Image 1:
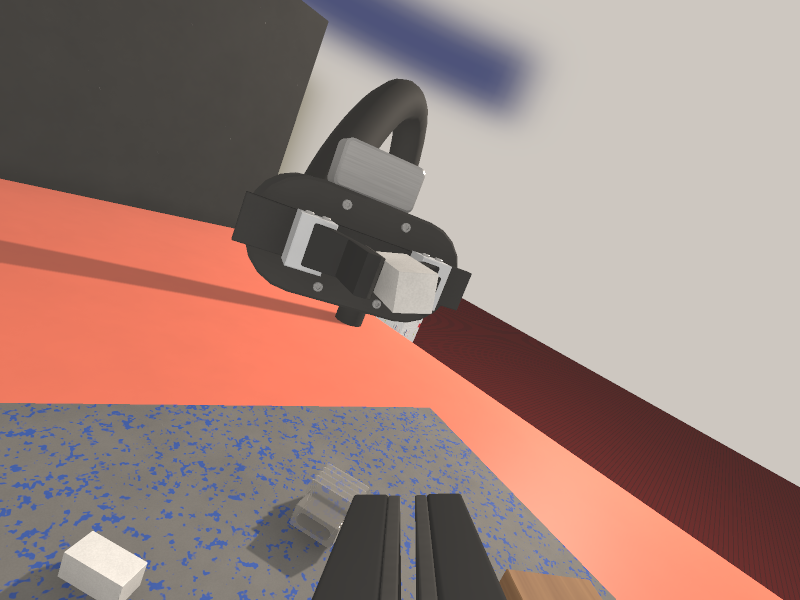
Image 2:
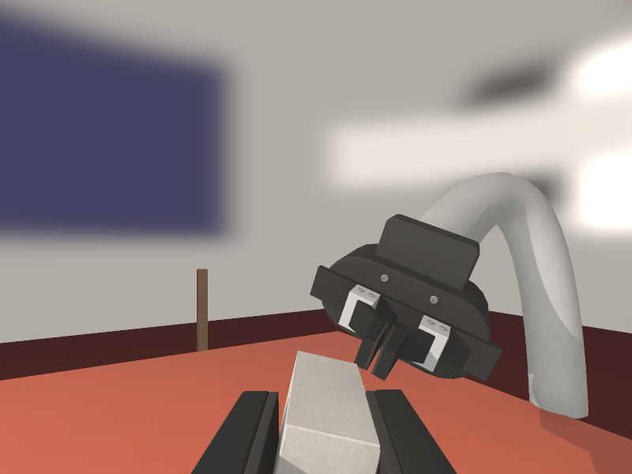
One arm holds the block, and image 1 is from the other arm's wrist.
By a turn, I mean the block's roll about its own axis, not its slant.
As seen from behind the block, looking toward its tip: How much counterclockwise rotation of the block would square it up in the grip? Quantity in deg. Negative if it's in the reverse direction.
14
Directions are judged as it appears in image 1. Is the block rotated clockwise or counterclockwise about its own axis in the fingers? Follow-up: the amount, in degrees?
14° counterclockwise
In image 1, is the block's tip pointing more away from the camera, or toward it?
toward
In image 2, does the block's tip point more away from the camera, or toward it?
away
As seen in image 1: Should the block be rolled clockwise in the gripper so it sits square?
yes
